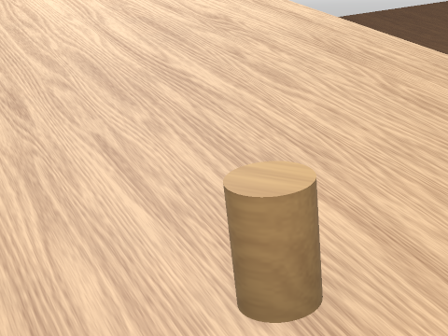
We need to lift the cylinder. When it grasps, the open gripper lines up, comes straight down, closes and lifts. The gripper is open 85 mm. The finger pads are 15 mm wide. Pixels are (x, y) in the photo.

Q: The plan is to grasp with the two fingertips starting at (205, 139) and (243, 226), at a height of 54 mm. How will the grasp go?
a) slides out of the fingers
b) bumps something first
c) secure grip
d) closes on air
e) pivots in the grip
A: d
